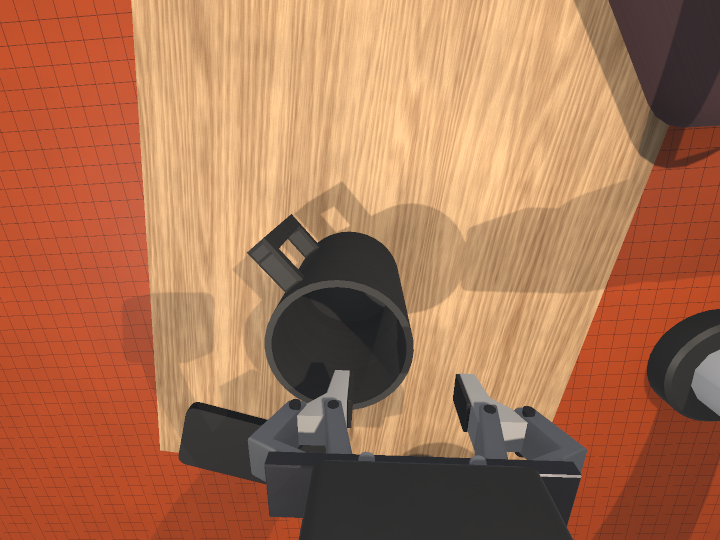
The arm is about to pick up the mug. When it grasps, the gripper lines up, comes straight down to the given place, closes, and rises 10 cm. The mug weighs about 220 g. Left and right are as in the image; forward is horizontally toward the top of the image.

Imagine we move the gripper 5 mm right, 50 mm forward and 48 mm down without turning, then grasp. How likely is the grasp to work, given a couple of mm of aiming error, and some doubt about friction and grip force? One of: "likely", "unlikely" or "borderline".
unlikely
